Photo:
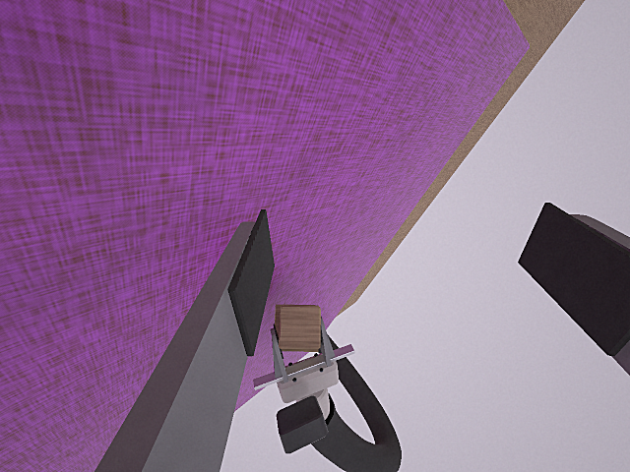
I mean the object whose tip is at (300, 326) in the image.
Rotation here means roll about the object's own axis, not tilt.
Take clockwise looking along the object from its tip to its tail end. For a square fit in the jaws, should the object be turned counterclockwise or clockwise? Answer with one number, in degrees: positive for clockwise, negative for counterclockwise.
-19
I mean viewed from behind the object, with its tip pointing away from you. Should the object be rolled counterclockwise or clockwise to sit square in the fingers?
clockwise
